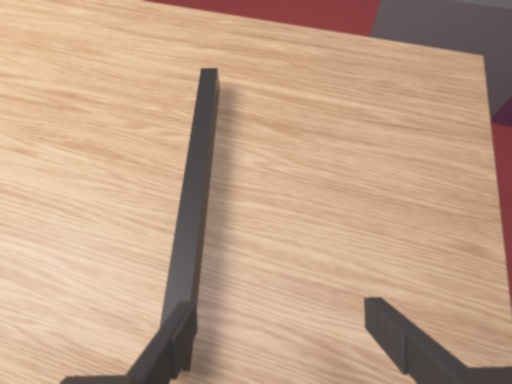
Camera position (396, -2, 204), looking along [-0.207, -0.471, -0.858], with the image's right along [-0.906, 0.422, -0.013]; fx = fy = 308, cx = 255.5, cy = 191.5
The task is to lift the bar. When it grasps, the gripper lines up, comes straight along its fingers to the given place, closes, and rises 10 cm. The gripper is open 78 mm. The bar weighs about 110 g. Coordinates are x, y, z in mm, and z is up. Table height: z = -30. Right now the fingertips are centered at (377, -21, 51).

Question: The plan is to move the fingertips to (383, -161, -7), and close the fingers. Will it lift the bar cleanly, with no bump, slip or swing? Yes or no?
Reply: Yes

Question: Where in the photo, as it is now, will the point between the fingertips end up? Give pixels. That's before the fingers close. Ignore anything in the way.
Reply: (193, 168)
